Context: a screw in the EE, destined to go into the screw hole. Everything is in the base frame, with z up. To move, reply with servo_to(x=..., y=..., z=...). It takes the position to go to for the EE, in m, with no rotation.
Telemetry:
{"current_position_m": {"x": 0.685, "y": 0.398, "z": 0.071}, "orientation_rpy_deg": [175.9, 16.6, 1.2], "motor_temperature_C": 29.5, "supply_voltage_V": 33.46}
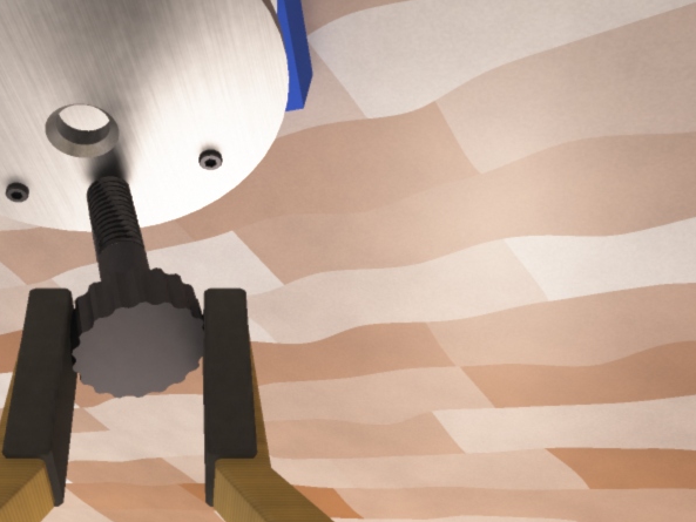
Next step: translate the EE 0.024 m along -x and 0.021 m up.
servo_to(x=0.661, y=0.398, z=0.092)
